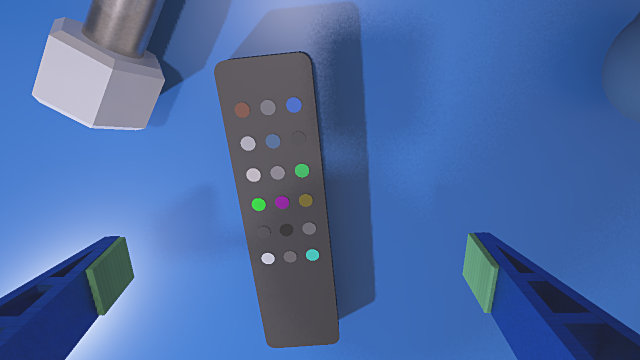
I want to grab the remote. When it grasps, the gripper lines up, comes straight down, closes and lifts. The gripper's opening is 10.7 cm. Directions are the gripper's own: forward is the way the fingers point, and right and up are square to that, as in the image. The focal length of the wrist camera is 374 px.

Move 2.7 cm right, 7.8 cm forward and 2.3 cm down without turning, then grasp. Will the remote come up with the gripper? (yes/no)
no

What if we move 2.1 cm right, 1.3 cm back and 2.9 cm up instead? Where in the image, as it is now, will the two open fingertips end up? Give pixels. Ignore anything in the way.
(162, 188) and (576, 183)

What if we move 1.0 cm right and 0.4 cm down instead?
(162, 268) and (492, 265)

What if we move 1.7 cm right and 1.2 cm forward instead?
(195, 237) and (502, 234)

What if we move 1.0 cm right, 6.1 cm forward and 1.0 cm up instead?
(211, 165) and (442, 162)

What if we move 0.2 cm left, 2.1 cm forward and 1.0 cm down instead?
(157, 248) and (437, 246)

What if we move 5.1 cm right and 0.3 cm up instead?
(288, 248) and (630, 245)

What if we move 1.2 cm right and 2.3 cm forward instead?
(190, 222) and (474, 219)
